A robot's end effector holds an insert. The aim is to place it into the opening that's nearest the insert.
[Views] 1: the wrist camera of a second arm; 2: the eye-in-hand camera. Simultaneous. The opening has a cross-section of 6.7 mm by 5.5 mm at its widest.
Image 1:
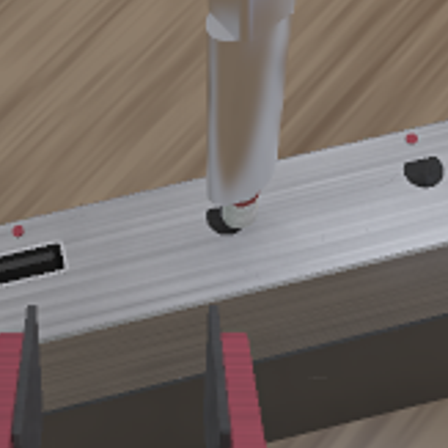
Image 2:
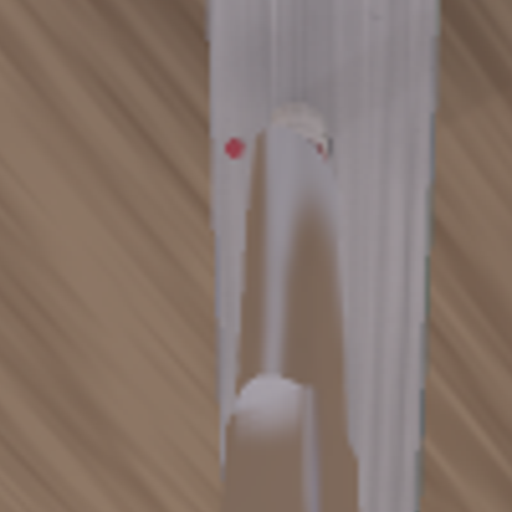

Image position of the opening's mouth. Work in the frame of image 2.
(296, 147)
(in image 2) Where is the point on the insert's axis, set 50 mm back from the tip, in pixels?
(293, 406)
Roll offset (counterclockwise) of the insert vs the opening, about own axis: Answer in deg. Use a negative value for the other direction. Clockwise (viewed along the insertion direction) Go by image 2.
24
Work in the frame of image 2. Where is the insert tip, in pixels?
(296, 128)
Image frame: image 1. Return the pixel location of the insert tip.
(239, 213)
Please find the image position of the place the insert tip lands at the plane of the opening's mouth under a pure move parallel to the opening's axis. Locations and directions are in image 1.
(239, 213)
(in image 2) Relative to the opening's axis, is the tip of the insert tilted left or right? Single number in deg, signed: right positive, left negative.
0
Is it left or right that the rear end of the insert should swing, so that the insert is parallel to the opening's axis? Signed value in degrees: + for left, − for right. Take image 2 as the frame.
0
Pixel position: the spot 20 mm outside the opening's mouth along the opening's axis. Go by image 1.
(230, 156)
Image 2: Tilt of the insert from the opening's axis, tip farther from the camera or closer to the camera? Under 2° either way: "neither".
neither
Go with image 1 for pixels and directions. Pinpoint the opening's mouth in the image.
(226, 216)
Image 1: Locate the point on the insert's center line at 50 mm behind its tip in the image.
(249, 31)
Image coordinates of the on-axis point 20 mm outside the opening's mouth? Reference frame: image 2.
(295, 240)
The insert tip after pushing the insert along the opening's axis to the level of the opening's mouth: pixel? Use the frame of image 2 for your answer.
(296, 127)
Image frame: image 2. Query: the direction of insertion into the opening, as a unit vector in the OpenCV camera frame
[0.00, -0.57, 0.82]
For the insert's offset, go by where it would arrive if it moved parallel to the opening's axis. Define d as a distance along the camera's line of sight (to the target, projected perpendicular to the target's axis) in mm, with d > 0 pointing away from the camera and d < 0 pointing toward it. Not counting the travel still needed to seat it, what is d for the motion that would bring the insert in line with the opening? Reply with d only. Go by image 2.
2.2
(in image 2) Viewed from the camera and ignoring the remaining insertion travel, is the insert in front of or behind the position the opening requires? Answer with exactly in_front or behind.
in_front
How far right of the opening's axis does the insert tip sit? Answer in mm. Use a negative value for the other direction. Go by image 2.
0.0
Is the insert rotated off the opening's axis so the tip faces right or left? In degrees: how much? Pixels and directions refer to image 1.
Right, 1°
